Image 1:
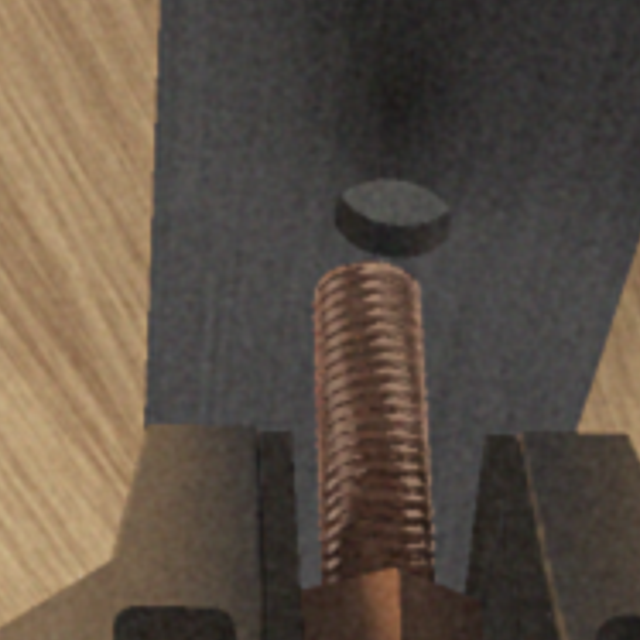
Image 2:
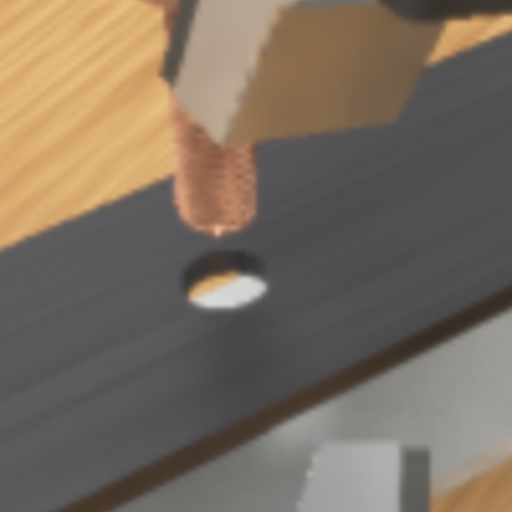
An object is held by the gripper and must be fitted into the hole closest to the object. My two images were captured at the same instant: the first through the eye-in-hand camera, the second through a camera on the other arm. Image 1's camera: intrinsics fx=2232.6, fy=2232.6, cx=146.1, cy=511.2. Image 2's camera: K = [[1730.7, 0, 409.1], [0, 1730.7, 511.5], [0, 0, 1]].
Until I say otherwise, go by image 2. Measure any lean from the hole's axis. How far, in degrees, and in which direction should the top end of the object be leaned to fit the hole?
4° to the left

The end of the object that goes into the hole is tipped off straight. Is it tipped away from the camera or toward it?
away

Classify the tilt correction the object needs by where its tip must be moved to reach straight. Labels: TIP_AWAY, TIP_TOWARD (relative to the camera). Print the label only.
TIP_TOWARD

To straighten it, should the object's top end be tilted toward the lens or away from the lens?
Away from the lens, 8 degrees.

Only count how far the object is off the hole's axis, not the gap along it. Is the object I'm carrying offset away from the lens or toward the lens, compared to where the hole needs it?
It's offset away from the lens.

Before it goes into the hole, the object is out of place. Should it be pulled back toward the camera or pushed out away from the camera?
Pulled back
